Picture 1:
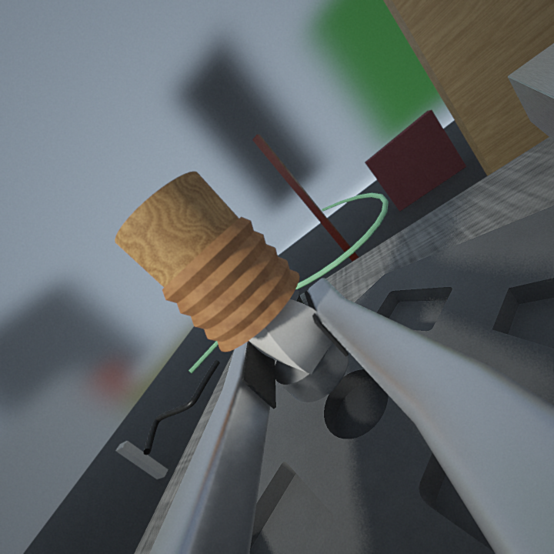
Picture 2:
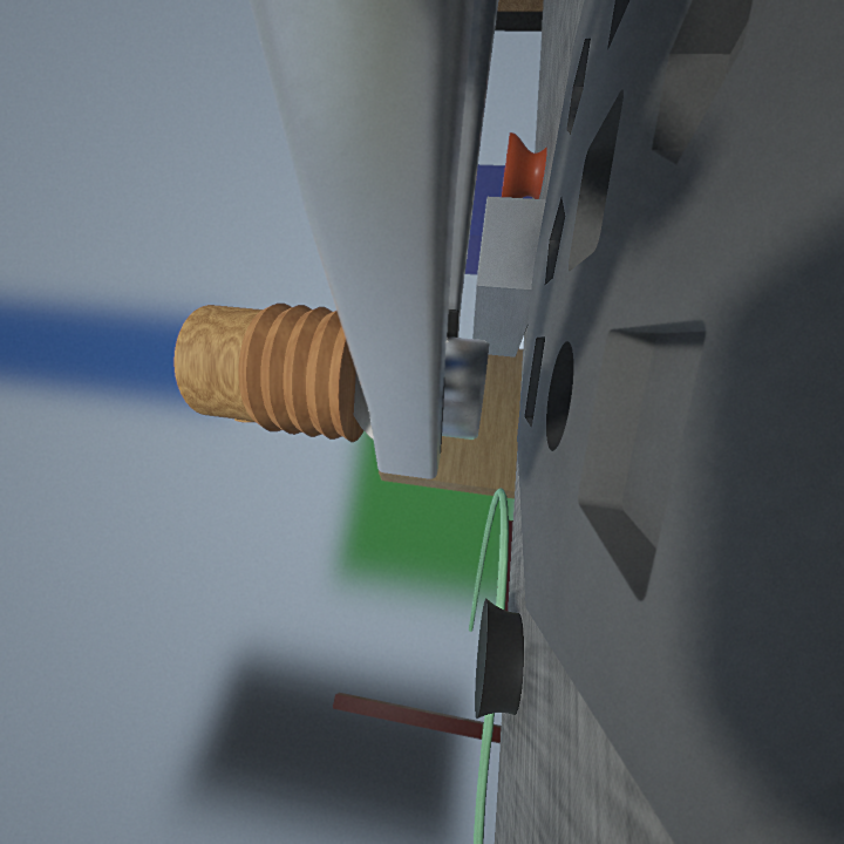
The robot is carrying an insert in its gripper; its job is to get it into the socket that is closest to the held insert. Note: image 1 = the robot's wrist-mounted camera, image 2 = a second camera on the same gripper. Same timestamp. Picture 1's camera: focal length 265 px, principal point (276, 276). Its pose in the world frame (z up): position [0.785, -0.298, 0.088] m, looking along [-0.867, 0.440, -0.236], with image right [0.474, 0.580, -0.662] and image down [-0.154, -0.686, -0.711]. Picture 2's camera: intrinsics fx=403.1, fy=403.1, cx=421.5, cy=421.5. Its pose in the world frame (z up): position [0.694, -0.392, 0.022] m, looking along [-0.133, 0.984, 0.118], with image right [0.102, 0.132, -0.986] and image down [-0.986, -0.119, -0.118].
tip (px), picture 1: (320, 370)
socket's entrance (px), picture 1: (353, 401)
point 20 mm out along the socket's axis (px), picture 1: (326, 373)
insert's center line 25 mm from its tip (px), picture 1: (282, 332)
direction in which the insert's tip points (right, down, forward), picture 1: [0.66, 0.71, 0.24]
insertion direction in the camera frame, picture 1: [0.66, 0.71, 0.24]
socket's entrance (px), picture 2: (558, 396)
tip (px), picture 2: (483, 391)
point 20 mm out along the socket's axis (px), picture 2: (492, 389)
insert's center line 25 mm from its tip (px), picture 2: (404, 382)
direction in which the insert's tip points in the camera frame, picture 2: [0.99, 0.12, -0.12]
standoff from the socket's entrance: 2.29 cm
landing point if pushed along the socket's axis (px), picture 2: (558, 399)
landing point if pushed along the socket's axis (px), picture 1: (351, 402)
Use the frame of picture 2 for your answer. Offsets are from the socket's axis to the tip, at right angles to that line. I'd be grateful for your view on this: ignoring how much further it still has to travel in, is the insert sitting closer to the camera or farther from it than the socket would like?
closer
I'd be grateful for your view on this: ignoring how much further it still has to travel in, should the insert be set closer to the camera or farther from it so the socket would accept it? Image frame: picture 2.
farther
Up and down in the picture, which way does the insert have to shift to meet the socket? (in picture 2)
Up
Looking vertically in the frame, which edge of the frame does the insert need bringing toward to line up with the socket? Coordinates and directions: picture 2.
The top edge
